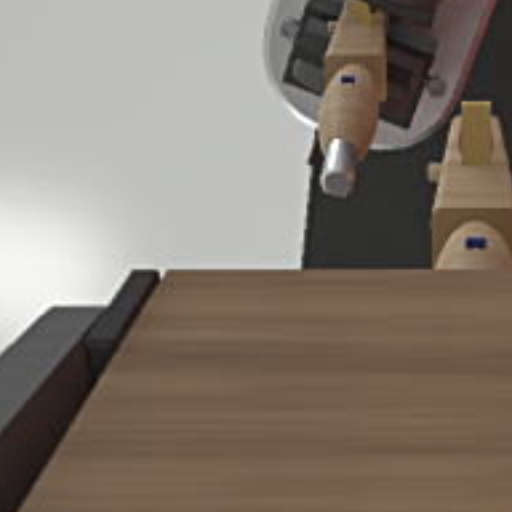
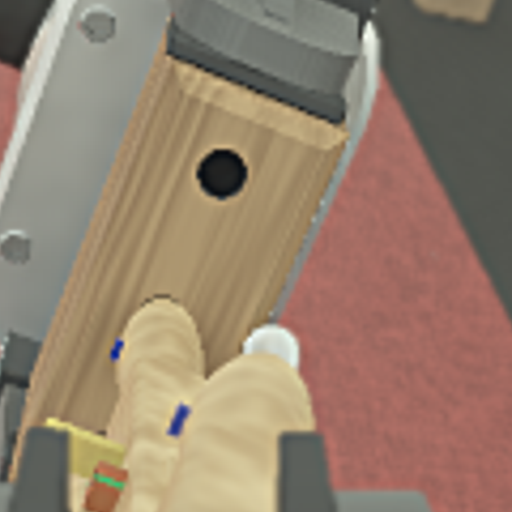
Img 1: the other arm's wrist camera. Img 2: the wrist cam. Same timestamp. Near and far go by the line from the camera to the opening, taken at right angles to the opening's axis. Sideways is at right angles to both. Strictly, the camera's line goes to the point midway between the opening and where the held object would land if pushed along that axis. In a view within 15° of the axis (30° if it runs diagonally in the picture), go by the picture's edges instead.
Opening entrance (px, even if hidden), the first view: [280, 357]
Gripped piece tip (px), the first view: [337, 184]
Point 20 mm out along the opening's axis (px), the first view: [307, 276]
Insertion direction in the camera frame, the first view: [0.00, 0.48, -0.88]
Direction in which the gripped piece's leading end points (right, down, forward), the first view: [0.02, 0.59, -0.81]
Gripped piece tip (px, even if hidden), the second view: [272, 350]
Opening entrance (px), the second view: [222, 174]
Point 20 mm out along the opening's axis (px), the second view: [225, 220]
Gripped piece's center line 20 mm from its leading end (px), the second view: [252, 419]
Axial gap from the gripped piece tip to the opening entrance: 61.7 mm
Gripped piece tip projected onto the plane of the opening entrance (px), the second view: [250, 174]
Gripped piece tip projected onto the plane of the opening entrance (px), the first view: [270, 386]
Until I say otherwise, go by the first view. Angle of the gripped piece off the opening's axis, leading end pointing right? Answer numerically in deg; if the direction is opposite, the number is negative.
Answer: +4
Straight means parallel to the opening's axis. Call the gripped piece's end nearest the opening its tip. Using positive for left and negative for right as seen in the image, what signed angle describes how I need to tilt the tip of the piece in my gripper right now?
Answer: 4°
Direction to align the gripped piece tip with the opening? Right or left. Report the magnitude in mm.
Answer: 0.1 mm right
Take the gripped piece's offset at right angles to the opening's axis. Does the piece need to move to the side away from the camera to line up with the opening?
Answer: No
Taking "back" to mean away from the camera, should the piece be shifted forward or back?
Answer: forward
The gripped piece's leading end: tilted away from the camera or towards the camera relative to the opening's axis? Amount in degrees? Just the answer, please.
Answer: 6 degrees away
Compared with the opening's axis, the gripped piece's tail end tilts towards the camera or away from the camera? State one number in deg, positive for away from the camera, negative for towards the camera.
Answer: -6
